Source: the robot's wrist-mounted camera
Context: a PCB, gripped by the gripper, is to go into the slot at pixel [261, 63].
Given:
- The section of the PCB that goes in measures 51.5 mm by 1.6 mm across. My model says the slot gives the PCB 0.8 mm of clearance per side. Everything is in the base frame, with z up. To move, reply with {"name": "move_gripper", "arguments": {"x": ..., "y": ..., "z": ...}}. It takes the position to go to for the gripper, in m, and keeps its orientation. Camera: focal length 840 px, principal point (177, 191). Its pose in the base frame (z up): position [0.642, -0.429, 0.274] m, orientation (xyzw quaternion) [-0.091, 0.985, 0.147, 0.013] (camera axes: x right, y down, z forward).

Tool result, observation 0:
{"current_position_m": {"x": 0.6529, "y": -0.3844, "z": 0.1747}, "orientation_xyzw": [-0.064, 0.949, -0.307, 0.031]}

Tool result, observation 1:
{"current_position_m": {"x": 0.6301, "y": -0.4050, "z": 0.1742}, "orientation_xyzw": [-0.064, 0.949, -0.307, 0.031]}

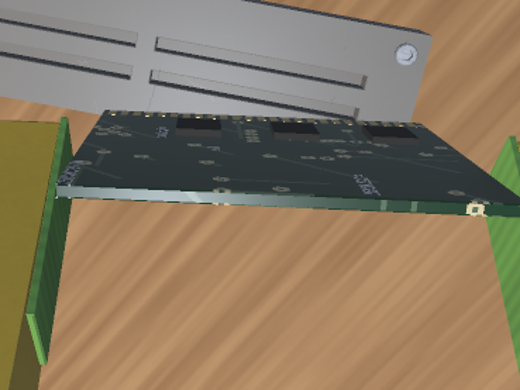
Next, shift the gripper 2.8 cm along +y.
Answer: {"name": "move_gripper", "arguments": {"x": 0.6301, "y": -0.3770, "z": 0.1742}}
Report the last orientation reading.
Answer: [-0.064, 0.949, -0.307, 0.031]
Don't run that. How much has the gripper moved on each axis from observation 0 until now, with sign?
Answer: {"x": -0.0228, "y": -0.0206, "z": -0.0005}
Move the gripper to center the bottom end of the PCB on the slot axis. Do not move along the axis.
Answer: {"name": "move_gripper", "arguments": {"x": 0.6268, "y": -0.4045, "z": 0.1742}}
